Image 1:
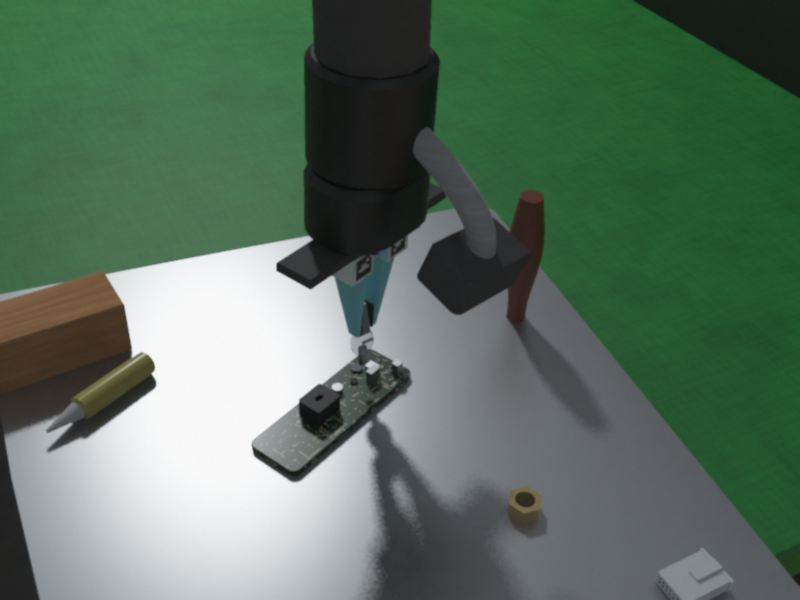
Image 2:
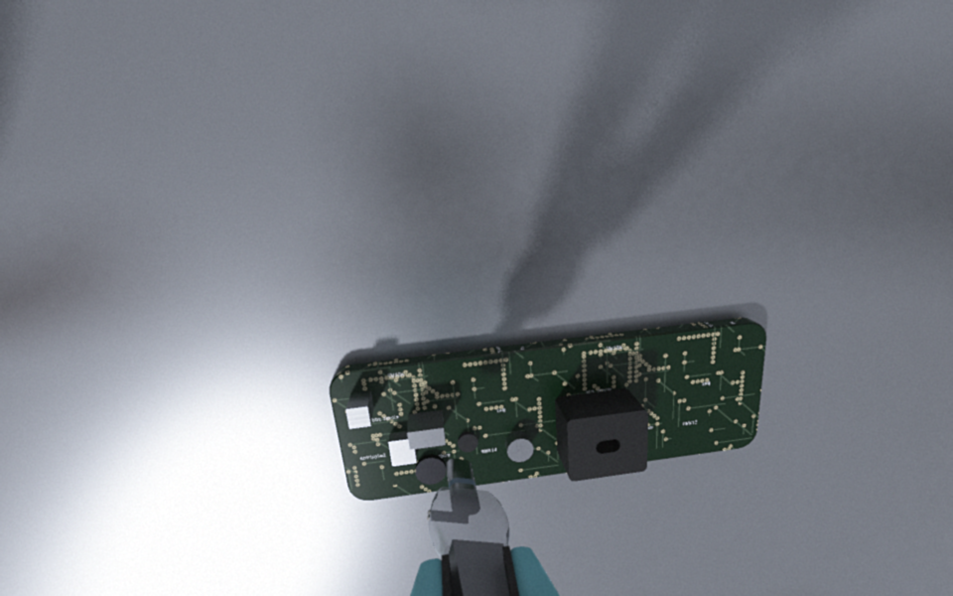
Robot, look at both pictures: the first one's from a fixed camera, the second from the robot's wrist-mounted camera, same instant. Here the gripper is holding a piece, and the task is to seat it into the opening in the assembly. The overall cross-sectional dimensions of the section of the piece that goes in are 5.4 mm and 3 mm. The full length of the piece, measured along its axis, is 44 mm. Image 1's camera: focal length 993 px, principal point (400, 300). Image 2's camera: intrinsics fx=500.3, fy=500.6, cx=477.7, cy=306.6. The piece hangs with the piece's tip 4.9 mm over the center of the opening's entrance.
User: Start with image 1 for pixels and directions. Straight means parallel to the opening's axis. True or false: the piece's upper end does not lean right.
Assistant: true
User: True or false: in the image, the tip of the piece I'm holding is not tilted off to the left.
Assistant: True
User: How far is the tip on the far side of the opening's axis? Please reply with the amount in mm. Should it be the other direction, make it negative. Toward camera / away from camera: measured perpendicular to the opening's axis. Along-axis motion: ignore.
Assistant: 23
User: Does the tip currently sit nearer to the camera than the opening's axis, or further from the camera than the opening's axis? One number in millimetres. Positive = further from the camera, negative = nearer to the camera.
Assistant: 23
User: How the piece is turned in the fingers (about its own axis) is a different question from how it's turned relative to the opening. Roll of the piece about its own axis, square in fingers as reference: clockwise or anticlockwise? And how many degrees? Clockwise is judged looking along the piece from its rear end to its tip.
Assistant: 18° clockwise
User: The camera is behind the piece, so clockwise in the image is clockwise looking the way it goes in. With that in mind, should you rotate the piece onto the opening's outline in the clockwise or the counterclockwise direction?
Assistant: Rotate it in the counterclockwise direction.
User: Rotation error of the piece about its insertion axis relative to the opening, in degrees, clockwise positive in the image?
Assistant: +18
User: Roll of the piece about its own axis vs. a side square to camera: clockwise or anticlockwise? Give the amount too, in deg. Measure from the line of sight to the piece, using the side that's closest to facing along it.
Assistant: Hard to tell from this view: probably between 24° anticlockwise and 59° anticlockwise. A closer look or another angle would help.
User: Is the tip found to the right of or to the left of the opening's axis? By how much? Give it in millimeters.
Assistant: 25 mm right
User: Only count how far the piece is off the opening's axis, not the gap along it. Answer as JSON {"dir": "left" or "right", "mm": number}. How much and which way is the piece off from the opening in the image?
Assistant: {"dir": "right", "mm": 25}
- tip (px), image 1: (363, 363)
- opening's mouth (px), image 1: (319, 397)
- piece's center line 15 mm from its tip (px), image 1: (362, 343)
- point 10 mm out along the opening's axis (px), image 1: (318, 384)
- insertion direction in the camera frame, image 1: [-0.03, 0.78, 0.62]
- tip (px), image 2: (458, 464)
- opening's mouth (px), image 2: (608, 446)
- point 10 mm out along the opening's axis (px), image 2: (625, 474)
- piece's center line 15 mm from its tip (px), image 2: (467, 516)
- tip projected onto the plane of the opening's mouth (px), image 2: (457, 451)
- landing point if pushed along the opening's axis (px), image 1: (363, 369)
